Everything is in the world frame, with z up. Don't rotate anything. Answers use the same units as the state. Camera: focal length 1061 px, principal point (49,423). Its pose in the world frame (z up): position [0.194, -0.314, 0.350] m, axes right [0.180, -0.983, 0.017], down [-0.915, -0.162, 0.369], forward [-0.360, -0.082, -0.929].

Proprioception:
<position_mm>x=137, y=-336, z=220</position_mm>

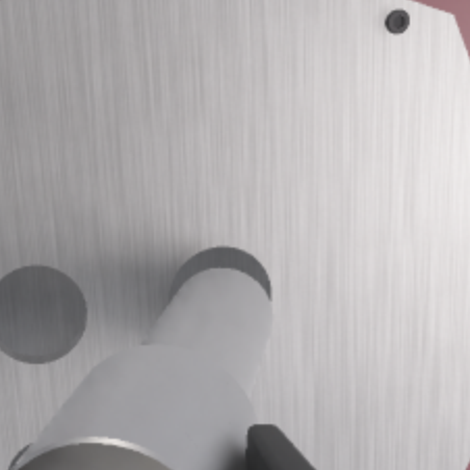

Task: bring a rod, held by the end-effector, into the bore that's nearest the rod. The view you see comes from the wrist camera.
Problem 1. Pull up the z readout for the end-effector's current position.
220 mm
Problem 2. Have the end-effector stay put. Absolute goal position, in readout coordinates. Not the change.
x=137, y=-336, z=220
